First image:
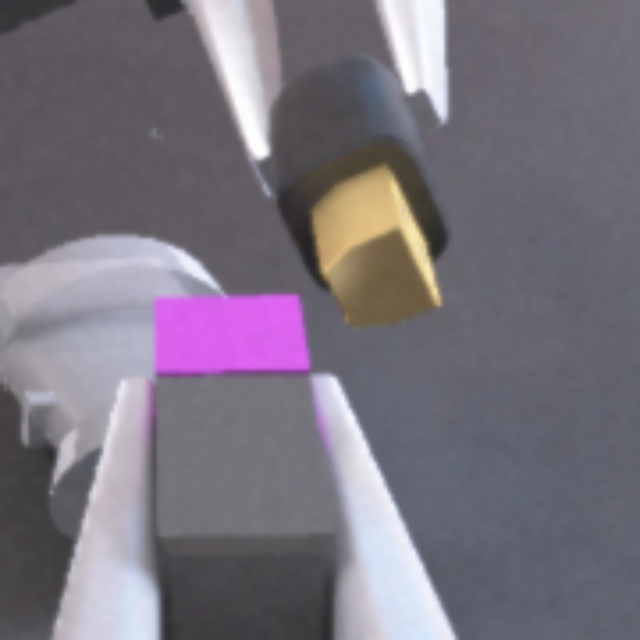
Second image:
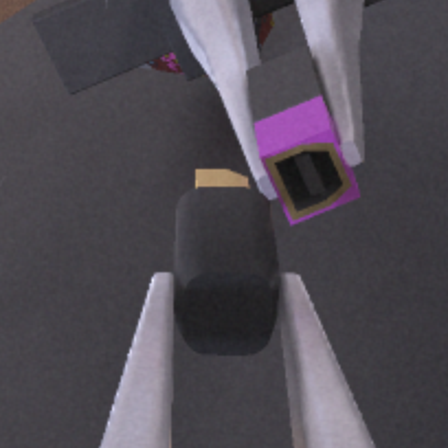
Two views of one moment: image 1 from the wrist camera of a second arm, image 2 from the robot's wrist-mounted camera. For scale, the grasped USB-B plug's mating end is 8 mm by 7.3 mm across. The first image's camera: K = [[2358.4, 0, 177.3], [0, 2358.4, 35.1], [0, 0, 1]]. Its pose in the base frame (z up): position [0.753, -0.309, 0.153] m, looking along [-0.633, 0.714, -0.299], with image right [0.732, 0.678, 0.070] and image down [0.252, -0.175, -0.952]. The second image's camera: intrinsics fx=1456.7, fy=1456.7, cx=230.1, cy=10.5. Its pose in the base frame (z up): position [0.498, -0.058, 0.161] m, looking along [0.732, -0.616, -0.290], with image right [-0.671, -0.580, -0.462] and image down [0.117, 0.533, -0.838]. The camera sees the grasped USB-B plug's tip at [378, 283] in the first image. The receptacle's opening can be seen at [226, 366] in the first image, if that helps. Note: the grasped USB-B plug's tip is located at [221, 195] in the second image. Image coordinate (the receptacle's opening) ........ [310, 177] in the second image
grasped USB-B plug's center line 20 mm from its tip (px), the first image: [356, 181]
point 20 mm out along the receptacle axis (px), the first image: [218, 264]
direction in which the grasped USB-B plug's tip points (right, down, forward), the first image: [0.02, 0.34, -0.94]
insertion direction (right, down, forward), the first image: [0.02, 0.30, -0.95]
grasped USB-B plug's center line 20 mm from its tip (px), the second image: [224, 256]
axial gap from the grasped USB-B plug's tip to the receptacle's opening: 5 mm
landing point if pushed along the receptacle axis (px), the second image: [220, 181]
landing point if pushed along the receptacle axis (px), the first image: [384, 307]
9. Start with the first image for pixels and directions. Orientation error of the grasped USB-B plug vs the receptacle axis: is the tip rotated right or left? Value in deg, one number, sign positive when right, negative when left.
0
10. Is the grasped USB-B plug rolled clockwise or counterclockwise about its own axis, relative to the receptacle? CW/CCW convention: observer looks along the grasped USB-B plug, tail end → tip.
clockwise
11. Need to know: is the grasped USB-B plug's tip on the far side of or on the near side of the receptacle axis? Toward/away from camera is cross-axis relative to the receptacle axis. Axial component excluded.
near side
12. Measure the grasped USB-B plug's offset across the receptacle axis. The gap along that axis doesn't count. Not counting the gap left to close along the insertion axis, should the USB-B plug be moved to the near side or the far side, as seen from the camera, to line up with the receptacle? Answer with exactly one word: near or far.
far
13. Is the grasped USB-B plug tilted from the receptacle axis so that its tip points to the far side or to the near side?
far side
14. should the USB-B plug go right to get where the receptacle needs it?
no
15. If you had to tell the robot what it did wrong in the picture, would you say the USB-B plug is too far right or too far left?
I'd say it's too far right.
